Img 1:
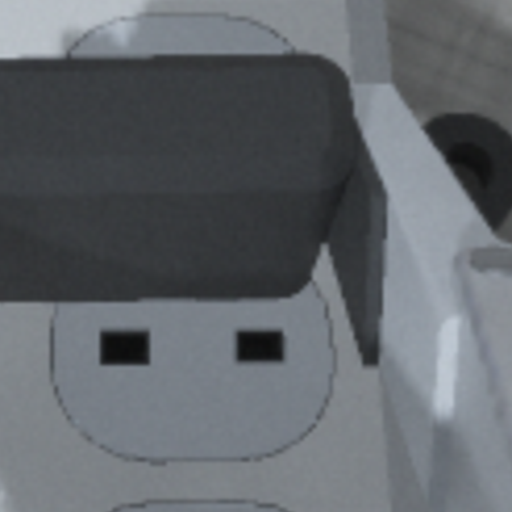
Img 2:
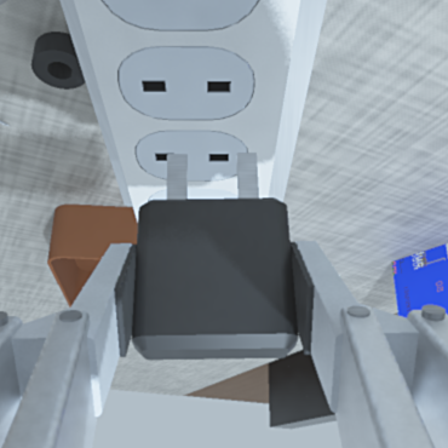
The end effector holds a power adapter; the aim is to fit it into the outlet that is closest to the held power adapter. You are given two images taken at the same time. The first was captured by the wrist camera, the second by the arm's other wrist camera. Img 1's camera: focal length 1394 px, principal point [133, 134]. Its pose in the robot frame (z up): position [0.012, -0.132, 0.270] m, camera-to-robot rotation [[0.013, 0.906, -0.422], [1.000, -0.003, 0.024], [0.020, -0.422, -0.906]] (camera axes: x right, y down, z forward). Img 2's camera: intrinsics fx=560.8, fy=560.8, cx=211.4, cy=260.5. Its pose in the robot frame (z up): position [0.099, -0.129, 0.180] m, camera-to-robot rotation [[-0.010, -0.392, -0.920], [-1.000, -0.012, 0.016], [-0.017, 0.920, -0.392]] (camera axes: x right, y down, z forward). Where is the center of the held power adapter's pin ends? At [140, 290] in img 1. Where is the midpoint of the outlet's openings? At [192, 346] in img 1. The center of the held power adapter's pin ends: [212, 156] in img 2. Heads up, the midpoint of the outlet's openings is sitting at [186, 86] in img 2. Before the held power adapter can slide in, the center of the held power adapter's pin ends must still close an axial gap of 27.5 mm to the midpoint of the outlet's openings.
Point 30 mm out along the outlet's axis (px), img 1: [204, 286]
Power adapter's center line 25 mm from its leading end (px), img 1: [139, 236]
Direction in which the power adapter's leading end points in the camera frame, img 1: [0.01, 0.37, 0.93]
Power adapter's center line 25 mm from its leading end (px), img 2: [213, 223]
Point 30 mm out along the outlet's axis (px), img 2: [183, 161]
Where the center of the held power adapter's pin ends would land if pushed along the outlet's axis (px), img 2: [213, 87]
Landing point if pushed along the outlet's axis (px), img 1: [136, 345]
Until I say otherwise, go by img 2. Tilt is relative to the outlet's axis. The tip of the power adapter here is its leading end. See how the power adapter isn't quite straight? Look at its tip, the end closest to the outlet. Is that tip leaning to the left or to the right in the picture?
Left
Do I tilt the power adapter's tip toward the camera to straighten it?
Yes.
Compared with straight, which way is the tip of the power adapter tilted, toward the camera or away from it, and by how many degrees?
Away from the camera, 3.0°
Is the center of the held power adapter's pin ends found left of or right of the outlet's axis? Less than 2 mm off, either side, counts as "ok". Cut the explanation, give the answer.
Right
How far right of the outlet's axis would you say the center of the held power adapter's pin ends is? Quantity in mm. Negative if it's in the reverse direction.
9.1
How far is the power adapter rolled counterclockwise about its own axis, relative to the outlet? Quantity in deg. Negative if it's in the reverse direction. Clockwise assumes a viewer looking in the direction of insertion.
0.0
